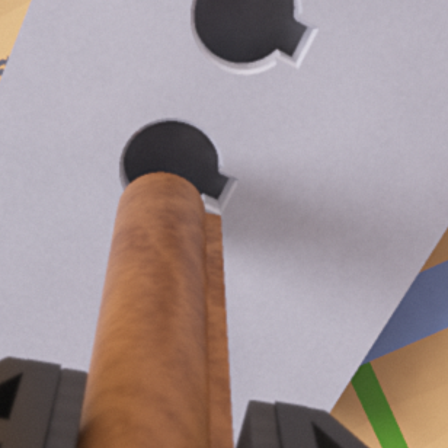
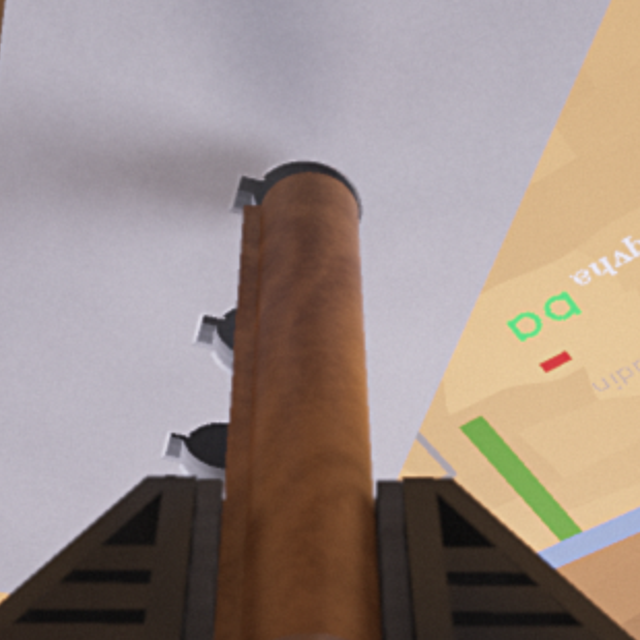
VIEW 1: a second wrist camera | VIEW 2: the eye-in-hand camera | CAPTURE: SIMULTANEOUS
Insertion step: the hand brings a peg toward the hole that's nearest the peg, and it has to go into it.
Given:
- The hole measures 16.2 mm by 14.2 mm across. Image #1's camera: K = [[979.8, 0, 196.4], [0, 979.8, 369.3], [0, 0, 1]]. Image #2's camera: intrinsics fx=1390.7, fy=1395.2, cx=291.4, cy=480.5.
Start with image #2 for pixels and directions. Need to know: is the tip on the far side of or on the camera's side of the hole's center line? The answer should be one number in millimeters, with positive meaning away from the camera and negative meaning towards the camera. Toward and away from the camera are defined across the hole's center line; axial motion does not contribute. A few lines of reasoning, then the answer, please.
Image #2: tip at [308, 213], hole at [304, 209]
Image #1: tip at [161, 212], hole at [171, 170]
Let g be the gap along the axis, d the offset away from image #2's camera, and s the offset to the right in image #2
s ≈ 0.7 mm
In image #2 it looks 0.5 mm out along the axis: 0.55 g + 0.83 d = 0.5
In image #1 it looks 5.7 mm out along the axis: 0.29 g - 0.92 d - 0.27 s = 5.7
Solving: g = 7.2 mm, d = -4.1 mm
Answer: -4.1
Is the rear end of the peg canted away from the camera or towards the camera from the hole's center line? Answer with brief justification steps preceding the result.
Tip at [308, 213]
50 mm back along its center line: [309, 473]
If it were straight, that would be at [294, 497]
The difference has a component of 24.0 px towards the camera
At about 7.16 px/mm, that's 24.0 / 7.16 = 3.4 mm
Its rear end leans asin(3.4 / 50) = 4° that way, so its tip points away from the camera
Answer: towards
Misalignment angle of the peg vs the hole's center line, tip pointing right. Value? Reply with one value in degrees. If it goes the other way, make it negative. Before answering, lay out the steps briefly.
Tip at [308, 213]
50 mm back along its center line: [309, 473]
If it were straight, that would be at [294, 497]
The difference has a component of 13.3 px right
At about 10.06 px/mm, that's 13.3 / 10.06 = 1.3 mm
Its rear end leans asin(1.3 / 50) = 1° that way, so its tip points left
Answer: -1
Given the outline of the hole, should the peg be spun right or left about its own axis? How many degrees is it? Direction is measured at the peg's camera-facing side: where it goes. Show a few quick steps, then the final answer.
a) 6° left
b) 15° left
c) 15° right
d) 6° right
Across its tip, its midline runs from [257, 213] to [360, 214]
Matched to the hole, that would run from [259, 202] to [358, 225]
So it's rolled about 15° left
Answer: c
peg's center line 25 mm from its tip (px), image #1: [155, 295]
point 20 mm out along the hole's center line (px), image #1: [174, 217]
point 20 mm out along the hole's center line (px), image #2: [299, 303]
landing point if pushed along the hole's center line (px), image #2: [310, 182]
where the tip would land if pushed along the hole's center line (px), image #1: [160, 196]
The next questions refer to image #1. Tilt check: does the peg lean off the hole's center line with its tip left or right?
right
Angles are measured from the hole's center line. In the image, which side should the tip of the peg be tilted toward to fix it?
Left
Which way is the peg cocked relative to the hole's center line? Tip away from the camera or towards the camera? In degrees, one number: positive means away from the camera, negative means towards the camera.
-3
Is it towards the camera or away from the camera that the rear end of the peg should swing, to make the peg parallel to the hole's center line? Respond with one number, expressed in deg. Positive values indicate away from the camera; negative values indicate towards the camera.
-3
